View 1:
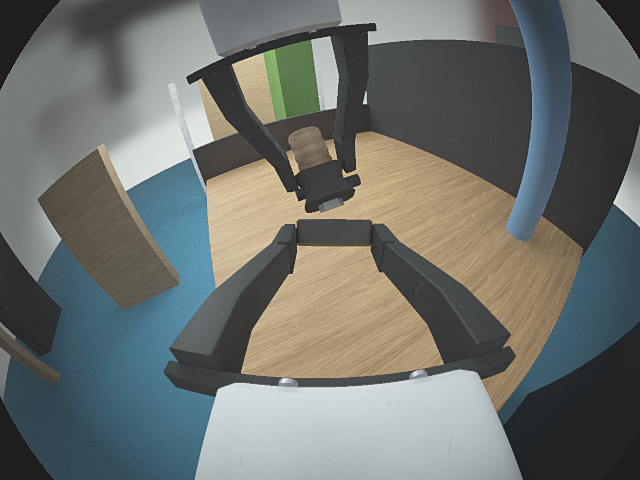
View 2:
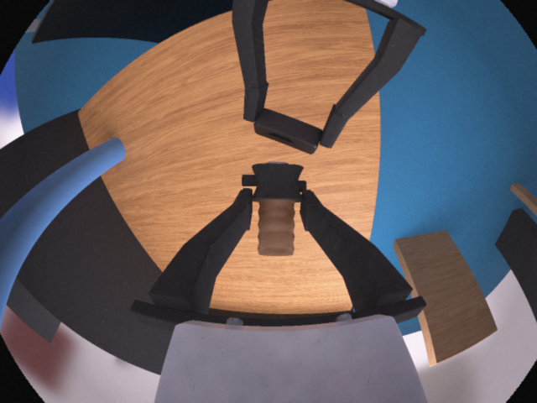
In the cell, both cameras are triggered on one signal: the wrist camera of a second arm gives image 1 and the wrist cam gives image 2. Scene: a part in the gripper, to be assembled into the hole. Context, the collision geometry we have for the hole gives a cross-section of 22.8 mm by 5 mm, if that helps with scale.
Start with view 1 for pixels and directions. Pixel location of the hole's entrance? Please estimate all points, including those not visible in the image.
(338,221)
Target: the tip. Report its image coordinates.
(332,208)
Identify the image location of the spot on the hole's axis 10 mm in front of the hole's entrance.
(338,206)
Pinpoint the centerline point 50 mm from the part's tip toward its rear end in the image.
(311,154)
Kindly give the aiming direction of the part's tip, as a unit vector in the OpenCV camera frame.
[0.34, 0.93, -0.11]
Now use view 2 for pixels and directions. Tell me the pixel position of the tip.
(277,162)
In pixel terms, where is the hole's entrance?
(281,137)
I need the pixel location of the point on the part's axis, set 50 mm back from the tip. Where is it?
(276,224)
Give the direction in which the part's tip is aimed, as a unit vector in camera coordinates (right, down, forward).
[0.02, -1.00, 0.10]
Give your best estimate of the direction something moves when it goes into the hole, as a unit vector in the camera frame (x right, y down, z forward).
[0.37, -0.92, 0.10]
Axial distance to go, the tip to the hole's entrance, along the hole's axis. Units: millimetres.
13.8 mm
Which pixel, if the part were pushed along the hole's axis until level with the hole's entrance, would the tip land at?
(283,148)
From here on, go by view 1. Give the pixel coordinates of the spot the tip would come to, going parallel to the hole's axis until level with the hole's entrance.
(332,226)
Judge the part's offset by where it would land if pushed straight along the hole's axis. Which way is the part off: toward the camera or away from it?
Away from the camera, 17.4 mm.
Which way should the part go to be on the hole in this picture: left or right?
right
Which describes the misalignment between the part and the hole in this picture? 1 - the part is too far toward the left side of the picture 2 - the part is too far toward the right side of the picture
1
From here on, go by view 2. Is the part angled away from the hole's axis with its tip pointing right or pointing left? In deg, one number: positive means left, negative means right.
20
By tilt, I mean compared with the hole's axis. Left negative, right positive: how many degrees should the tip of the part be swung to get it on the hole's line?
20°
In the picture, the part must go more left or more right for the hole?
More left
